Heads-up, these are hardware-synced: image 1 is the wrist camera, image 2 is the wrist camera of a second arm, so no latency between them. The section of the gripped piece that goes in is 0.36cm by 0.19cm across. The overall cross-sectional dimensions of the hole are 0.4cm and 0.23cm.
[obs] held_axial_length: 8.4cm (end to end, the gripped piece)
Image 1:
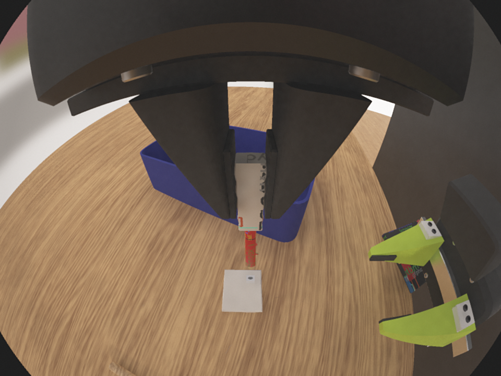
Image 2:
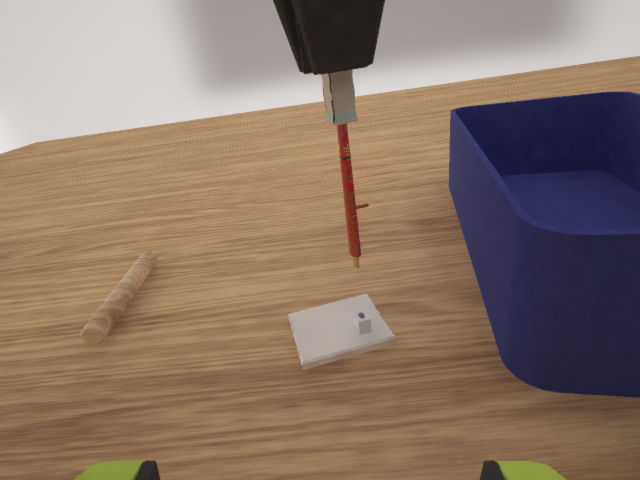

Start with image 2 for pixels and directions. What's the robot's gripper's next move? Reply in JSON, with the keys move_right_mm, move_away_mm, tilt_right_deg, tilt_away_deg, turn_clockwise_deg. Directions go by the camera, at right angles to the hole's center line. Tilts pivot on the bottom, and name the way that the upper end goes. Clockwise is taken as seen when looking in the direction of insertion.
{"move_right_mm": 0.0, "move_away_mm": 0.0, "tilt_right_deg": 0, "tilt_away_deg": 0, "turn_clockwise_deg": 0}

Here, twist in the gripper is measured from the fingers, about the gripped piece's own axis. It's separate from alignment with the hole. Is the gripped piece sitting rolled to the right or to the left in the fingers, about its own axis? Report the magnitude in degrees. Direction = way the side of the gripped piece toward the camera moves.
Can't tell exactly from this view: somewhere between 14° left and 25° right. I'd look again from closer, or from another side.

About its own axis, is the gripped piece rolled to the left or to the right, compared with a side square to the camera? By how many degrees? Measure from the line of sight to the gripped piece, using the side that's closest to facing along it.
Hard to tell from this view: probably between 5° left and 34° right. A closer look or another angle would help.
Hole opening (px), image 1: [250, 278]
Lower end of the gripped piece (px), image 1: [250, 267]
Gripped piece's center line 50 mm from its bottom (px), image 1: [250, 223]
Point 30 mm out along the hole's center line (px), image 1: [250, 262]
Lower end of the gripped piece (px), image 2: [356, 265]
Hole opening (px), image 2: [361, 315]
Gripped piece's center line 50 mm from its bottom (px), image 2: [341, 118]
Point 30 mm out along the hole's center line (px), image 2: [354, 245]
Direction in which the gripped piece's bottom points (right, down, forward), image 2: [0.13, 0.88, 0.45]
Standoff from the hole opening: 22 mm
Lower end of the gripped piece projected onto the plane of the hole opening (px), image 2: [361, 315]
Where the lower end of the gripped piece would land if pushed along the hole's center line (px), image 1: [250, 278]

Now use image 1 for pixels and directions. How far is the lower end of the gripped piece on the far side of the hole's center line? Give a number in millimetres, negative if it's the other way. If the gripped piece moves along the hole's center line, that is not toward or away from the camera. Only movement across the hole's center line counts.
0
